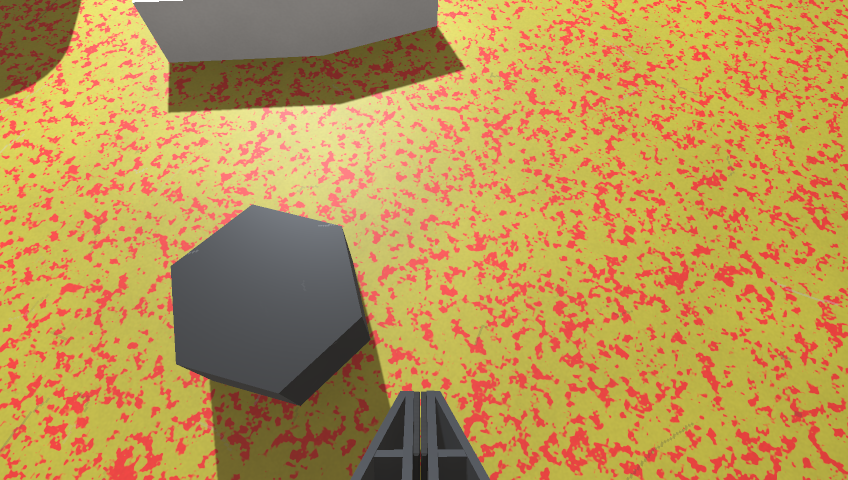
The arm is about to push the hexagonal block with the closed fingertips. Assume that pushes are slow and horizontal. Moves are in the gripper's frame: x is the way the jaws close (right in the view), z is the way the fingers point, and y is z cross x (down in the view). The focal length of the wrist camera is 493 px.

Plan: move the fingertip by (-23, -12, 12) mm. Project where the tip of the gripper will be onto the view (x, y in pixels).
(318, 338)

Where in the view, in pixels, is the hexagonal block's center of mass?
(276, 305)

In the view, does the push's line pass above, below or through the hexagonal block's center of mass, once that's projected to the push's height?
Through it

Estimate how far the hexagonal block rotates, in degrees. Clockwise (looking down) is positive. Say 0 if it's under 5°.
0
